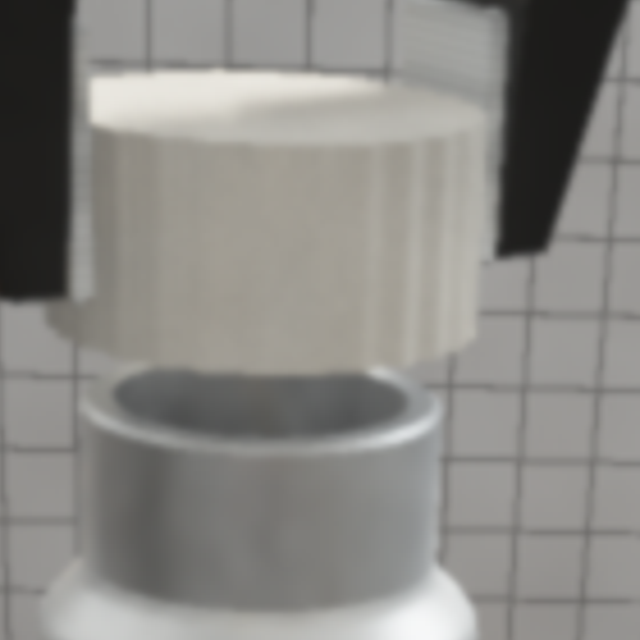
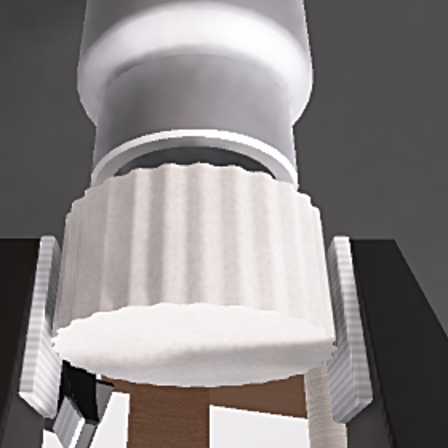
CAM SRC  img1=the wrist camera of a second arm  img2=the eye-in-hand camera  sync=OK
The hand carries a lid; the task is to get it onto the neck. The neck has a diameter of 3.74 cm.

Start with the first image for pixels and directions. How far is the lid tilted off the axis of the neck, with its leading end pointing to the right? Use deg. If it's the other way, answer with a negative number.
-0.1
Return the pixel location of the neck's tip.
(261, 395)
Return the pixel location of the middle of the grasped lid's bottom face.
(260, 320)
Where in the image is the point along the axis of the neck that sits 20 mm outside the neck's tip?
(264, 197)
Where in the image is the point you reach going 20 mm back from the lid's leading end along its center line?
(264, 116)
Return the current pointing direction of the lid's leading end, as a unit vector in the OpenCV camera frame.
[-0.04, 0.89, 0.45]
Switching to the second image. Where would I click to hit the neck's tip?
(193, 195)
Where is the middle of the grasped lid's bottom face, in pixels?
(192, 233)
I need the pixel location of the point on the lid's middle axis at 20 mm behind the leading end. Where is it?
(192, 346)
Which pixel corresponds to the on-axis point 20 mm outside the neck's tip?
(193, 299)
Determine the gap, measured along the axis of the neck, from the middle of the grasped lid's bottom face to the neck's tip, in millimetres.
7.8 mm
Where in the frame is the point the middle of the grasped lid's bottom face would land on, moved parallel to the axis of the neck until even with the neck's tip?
(192, 195)
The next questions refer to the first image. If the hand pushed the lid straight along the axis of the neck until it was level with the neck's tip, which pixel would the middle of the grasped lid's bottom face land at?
(259, 396)
